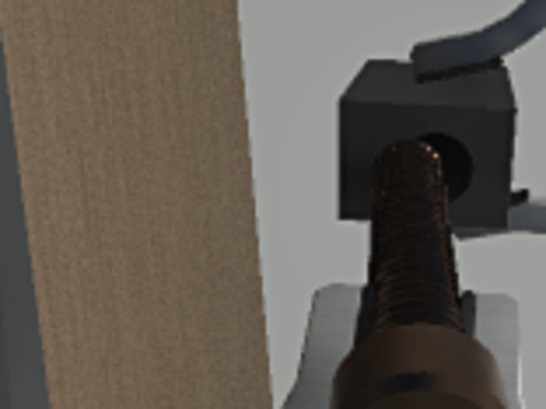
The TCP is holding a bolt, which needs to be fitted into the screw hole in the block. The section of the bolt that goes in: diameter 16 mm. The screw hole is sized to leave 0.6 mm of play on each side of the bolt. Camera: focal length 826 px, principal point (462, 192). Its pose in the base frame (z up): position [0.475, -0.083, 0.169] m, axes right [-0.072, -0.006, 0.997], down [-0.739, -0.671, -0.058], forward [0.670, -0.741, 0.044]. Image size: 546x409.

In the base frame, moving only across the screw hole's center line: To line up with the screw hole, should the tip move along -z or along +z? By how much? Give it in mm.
+z, 6.2 mm

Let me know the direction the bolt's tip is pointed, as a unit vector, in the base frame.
[0.93, -0.36, -0.01]

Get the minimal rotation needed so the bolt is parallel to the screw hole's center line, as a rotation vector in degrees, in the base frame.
[-2, -5, -8]

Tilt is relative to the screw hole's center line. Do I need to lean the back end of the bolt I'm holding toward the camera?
Yes.

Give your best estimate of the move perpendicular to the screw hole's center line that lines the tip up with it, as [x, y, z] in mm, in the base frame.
[-0.8, -0.6, 6.2]

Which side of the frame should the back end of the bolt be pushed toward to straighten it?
Left

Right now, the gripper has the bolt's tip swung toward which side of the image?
Left

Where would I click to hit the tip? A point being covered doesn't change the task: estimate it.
(407, 170)

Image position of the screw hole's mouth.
(435, 169)

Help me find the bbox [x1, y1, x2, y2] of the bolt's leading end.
[375, 140, 439, 198]

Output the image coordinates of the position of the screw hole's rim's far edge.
(428, 204)

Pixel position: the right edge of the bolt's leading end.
(439, 174)

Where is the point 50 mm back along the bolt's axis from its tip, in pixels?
(413, 293)

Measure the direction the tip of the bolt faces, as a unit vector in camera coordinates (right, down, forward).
[-0.08, -0.44, 0.89]

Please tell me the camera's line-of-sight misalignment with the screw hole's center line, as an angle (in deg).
17°

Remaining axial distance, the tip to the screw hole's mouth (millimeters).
Hard to tell from this far: roughly 0 to 11 mm. A closer look would settle it.

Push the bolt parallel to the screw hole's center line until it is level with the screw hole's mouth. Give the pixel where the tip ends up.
(408, 166)
